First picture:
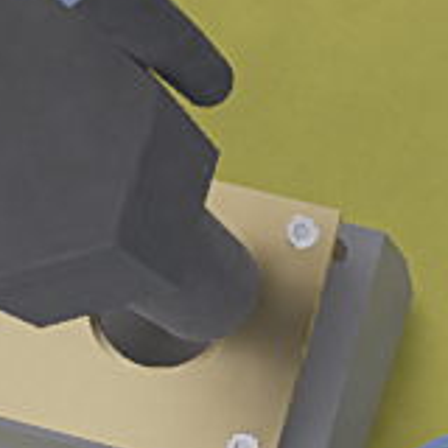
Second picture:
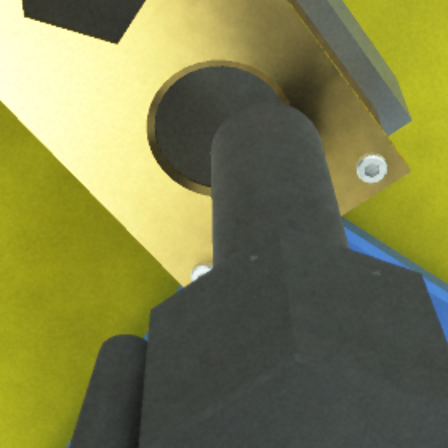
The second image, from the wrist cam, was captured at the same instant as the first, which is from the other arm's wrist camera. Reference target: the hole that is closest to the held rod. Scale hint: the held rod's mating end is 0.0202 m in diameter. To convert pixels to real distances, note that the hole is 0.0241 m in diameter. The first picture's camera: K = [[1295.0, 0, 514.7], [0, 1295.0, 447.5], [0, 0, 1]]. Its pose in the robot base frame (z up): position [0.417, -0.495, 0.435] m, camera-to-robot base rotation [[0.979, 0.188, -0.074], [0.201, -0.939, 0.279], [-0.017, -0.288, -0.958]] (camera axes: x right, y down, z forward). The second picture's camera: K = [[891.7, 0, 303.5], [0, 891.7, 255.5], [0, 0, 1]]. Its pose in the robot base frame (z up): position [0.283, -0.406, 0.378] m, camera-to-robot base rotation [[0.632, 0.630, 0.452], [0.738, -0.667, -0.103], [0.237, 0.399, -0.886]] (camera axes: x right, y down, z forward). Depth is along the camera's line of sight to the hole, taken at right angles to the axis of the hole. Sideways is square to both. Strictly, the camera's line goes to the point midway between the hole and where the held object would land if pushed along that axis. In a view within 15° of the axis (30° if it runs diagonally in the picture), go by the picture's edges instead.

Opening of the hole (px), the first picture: (159, 301)
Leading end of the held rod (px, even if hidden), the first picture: (205, 287)
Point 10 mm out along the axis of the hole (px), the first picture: (139, 290)
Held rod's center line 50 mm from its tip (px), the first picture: (105, 209)
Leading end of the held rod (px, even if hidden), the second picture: (266, 150)
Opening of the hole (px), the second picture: (221, 131)
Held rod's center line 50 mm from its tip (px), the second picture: (288, 311)
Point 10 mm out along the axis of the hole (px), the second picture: (219, 156)
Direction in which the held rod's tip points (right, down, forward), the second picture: [-0.10, -0.53, 0.84]
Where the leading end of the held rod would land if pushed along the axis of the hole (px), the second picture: (266, 149)
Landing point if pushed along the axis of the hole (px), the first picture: (206, 287)
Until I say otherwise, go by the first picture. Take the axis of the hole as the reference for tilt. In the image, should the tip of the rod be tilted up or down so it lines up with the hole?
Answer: up
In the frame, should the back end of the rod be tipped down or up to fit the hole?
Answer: down
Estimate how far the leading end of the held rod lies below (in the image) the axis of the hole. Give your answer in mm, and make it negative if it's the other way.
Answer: -6
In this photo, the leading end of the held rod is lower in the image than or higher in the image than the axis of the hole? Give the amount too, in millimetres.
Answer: Higher, 6 mm
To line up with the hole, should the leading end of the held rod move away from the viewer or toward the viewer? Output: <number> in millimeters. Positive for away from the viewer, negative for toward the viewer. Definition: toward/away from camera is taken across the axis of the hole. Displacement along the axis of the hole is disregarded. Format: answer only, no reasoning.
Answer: 6
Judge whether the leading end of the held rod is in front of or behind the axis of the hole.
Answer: In front
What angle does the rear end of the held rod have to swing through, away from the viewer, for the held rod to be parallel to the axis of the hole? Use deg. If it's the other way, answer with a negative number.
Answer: 1.1
